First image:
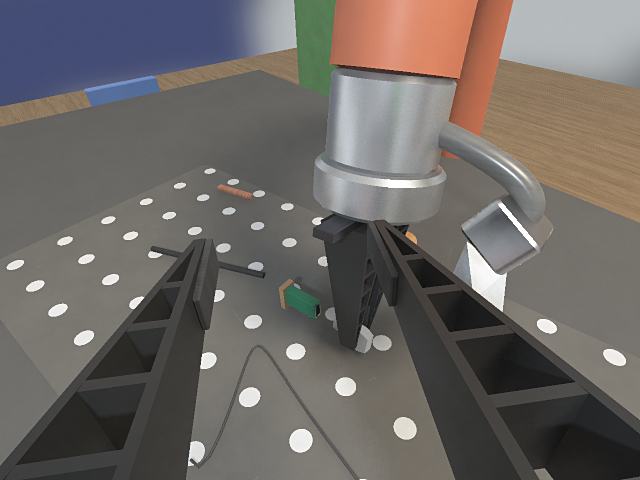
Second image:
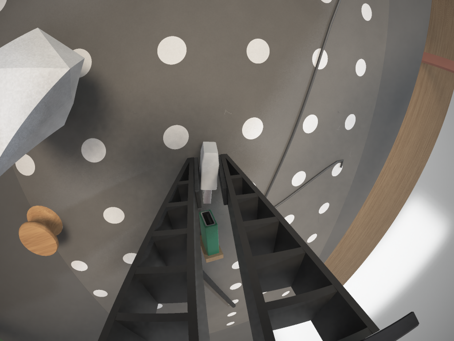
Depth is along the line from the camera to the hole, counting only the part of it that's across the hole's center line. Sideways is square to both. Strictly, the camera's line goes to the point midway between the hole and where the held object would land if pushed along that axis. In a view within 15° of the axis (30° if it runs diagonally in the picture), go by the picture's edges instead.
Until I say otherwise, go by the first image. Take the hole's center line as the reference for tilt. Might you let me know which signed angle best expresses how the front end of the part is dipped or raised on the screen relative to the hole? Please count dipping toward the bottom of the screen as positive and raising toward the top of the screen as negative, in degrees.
-6°

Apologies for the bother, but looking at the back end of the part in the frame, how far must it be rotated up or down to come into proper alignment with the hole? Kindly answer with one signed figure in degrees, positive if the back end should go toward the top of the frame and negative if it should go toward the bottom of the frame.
+6°

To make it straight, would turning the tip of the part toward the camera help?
Yes

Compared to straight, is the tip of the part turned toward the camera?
No

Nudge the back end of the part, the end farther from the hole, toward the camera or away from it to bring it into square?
Away from it

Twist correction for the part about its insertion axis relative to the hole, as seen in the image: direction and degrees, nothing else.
counterclockwise 13°
